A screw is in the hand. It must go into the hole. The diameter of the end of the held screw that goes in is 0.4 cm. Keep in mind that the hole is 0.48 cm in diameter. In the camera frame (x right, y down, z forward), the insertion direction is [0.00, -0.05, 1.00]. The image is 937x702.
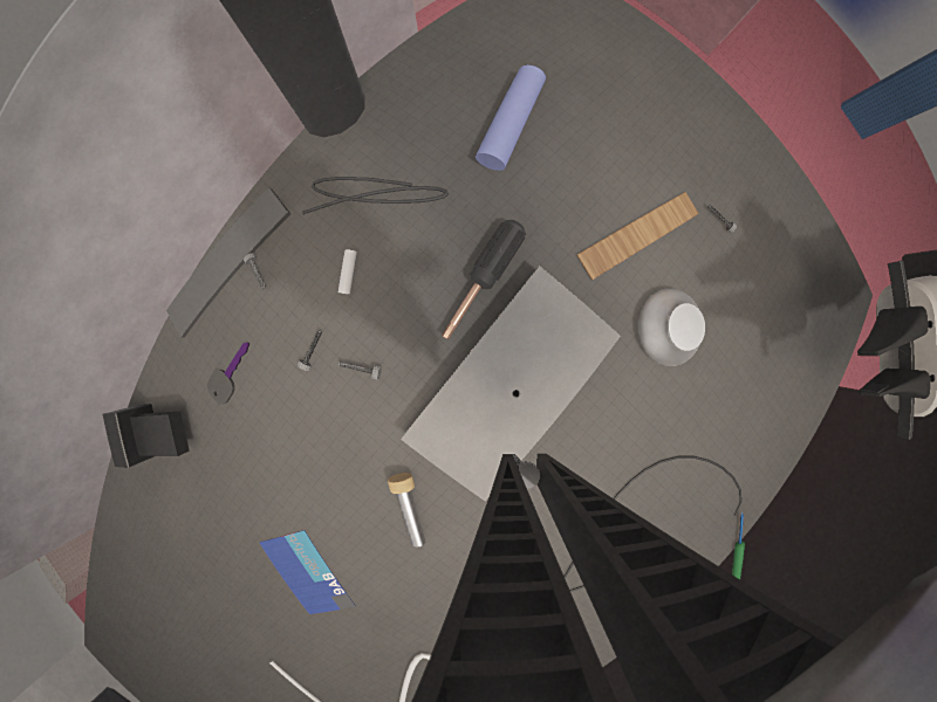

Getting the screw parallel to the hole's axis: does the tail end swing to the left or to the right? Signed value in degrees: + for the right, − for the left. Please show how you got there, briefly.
Tip at [512, 457]
20 mm back along its center line: [522, 469]
If it were straight, that would be at [519, 475]
The difference has a component of 2.9 px to the right
At about 2.62 px/mm, that's 2.9 / 2.62 = 1.1 mm
Its tail end leans asin(1.1 / 20) = 3° that way, so its tip points to the left
So: -3
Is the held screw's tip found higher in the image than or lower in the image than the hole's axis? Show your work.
Tip at [512, 457], hole at [516, 393]
Gap along the axis ≈ 76.1 mm
Pushed straight in, it lands at [498, 417]
Its miss has a component of 23.6 px toward the bottom of the picture
Scale that way ≈ 1.55 px/mm
Offset = 23.6 / 1.55 = 15.2 mm
So: Lower
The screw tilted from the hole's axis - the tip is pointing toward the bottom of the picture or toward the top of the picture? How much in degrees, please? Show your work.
Tip at [512, 457]
20 mm back along its center line: [522, 469]
If it were straight, that would be at [519, 475]
The difference has a component of 5.5 px toward the top of the picture
At about 2.41 px/mm, that's 5.5 / 2.41 = 2.3 mm
Its tail end leans asin(2.3 / 20) = 7° that way, so its tip points toward the bottom of the picture
So: Down, 7°
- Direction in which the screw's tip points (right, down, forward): [-0.06, 0.06, 1.00]
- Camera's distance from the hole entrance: 23.0 cm
